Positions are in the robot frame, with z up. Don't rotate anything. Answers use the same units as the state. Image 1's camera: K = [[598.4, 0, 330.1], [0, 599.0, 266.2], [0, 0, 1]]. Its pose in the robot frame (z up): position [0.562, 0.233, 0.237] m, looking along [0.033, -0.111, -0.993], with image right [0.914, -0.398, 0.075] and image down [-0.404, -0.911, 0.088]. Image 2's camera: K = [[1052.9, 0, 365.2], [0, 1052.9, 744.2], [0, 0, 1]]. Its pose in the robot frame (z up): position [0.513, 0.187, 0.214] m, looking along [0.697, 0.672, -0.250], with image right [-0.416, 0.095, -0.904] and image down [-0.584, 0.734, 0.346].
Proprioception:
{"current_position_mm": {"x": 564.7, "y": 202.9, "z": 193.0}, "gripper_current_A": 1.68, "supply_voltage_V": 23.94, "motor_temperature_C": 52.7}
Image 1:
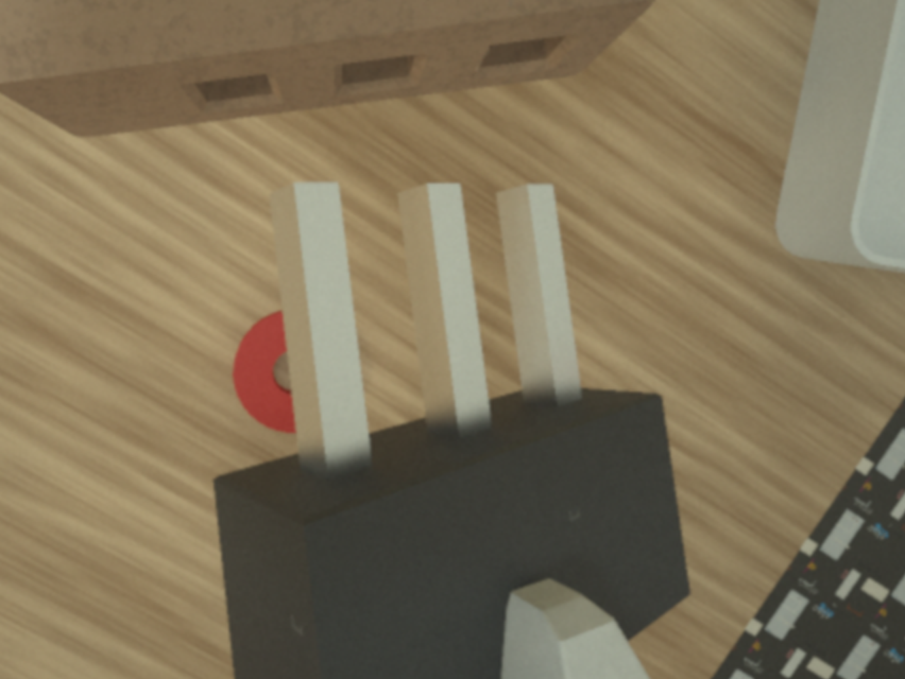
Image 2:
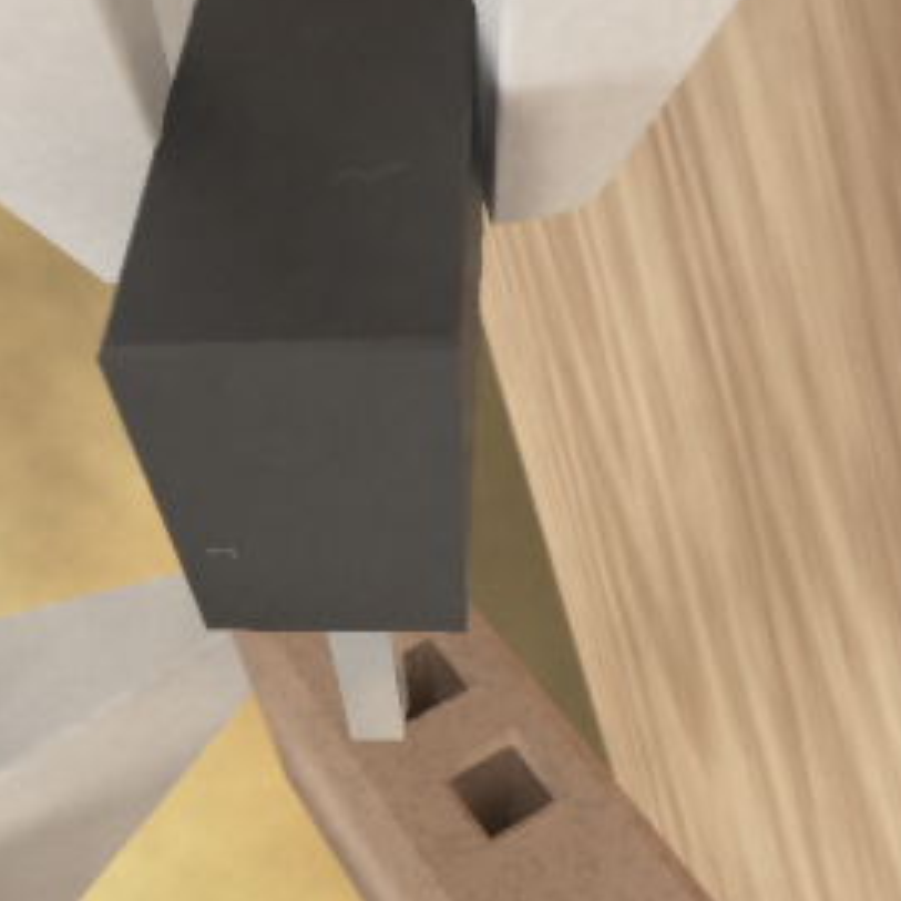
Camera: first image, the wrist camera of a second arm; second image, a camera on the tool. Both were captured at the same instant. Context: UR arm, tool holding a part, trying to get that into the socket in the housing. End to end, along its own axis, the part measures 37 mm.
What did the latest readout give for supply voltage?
23.94 V
